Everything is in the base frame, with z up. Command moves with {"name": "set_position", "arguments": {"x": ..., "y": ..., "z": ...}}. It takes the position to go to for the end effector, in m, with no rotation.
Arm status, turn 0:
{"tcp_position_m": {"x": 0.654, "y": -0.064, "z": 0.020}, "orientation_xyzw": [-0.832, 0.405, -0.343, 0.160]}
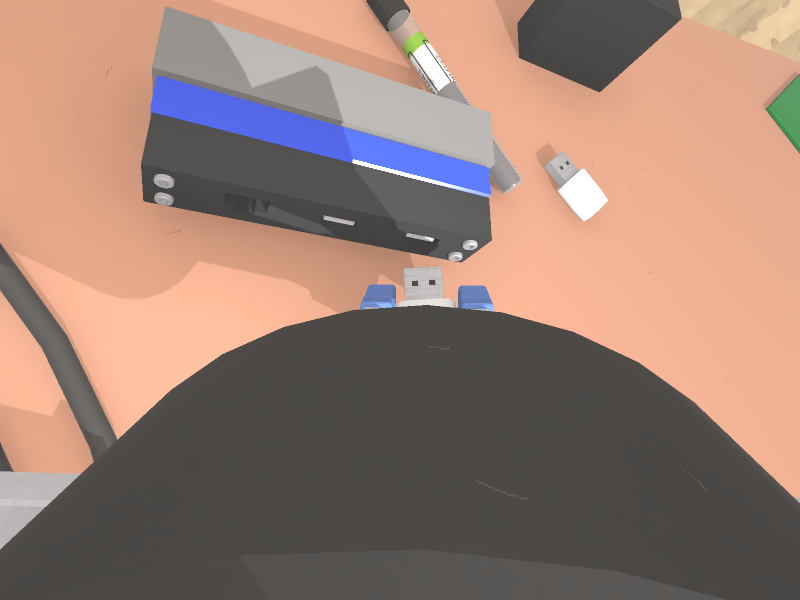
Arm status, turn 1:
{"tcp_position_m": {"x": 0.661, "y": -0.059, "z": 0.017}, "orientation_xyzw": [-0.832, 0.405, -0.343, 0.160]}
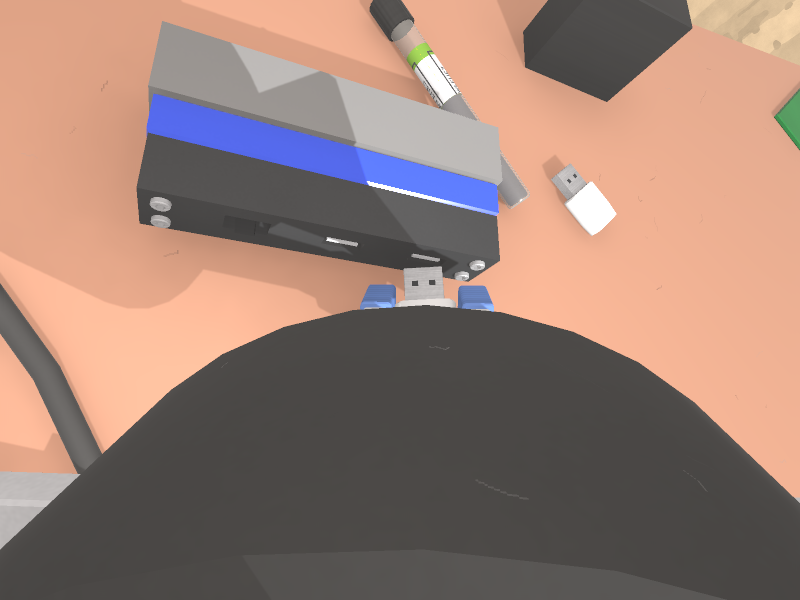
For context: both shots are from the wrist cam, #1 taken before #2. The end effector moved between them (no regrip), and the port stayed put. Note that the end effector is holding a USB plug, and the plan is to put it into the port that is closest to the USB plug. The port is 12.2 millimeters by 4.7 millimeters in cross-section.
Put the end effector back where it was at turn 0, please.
{"name": "set_position", "arguments": {"x": 0.654, "y": -0.064, "z": 0.020}}
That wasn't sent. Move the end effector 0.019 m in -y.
{"name": "set_position", "arguments": {"x": 0.661, "y": -0.078, "z": 0.017}}
